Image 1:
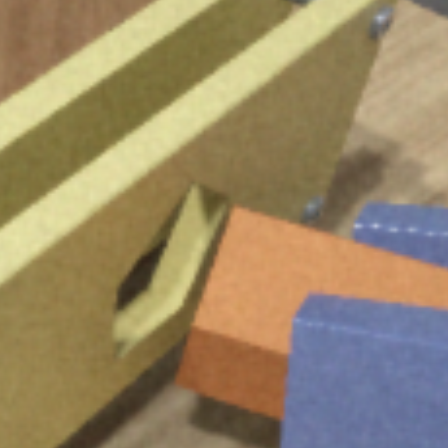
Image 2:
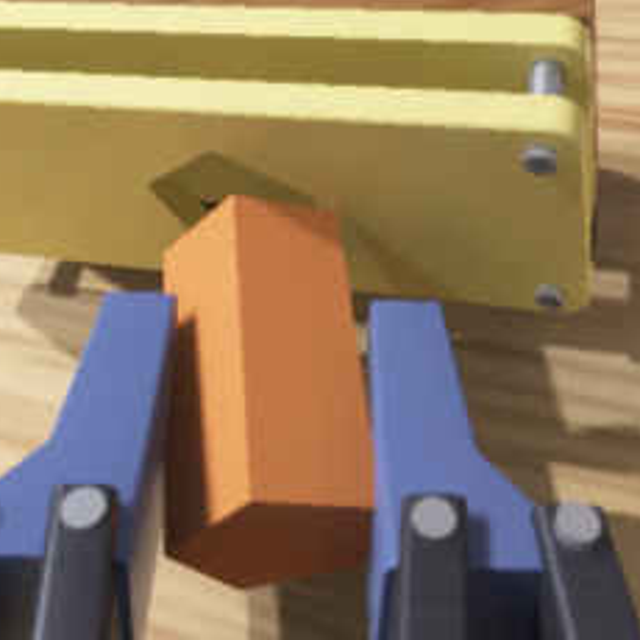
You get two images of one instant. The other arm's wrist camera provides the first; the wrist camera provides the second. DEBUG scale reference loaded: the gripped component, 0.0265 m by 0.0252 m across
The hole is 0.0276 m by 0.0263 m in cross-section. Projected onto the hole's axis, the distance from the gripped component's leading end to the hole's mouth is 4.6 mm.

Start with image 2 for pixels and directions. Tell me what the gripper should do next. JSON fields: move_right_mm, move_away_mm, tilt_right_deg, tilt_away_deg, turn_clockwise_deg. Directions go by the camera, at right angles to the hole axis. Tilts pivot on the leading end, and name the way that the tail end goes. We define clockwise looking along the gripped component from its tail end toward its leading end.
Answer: {"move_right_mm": -5.1, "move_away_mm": -1.0, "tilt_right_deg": -18, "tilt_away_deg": 8, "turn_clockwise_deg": 1}

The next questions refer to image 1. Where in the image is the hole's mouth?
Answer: x=167, y=268

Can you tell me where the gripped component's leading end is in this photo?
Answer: x=207, y=287

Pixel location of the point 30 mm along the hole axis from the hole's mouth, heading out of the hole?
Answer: x=364, y=380

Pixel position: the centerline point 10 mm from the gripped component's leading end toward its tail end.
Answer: x=279, y=309

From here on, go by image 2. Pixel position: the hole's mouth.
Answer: x=235, y=209

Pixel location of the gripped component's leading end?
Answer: x=258, y=248

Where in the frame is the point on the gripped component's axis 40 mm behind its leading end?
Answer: x=279, y=529

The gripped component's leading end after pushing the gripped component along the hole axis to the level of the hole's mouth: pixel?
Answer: x=266, y=222

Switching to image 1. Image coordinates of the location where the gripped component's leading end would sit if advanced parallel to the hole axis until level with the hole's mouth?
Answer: x=179, y=271

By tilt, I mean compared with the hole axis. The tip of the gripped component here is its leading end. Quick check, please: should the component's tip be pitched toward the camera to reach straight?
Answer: No
